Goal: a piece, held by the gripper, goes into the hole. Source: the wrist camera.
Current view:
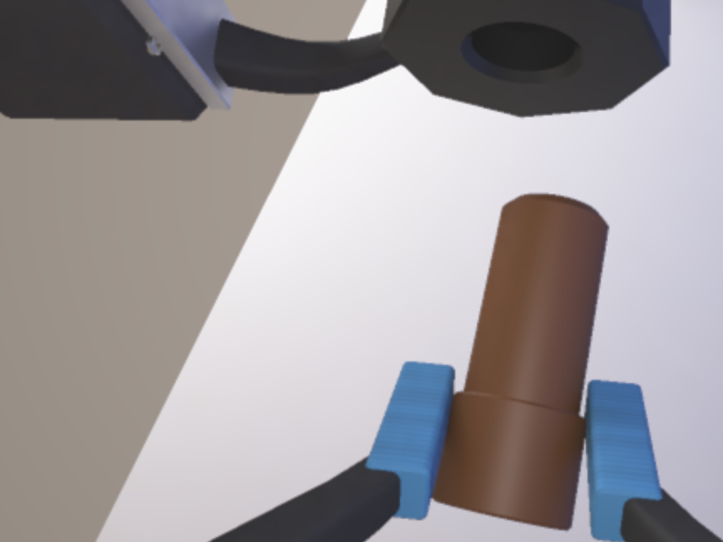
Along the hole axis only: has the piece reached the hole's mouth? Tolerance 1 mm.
No
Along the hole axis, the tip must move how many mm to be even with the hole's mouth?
30 mm
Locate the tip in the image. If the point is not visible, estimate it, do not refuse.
[556, 209]
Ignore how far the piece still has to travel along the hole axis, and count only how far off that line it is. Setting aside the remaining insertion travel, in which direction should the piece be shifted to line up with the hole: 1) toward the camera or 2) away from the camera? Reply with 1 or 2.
1
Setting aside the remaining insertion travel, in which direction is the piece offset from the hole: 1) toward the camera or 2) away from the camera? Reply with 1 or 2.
2
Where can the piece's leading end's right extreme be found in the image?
[599, 217]
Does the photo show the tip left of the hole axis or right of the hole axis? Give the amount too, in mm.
Right, 9 mm
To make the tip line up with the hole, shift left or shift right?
Left
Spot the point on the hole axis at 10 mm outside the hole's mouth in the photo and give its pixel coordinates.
[517, 101]
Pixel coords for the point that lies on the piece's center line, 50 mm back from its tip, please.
[502, 502]
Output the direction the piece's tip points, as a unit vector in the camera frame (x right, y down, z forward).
[0.20, -0.91, 0.36]
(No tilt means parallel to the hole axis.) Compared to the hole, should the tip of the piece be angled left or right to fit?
Left.
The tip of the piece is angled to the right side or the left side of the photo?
It is angled to the right side.
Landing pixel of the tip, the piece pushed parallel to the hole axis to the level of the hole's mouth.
[567, 63]
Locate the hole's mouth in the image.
[522, 54]
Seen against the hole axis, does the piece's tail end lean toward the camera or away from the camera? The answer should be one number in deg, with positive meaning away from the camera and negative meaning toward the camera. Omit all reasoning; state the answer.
-0.3
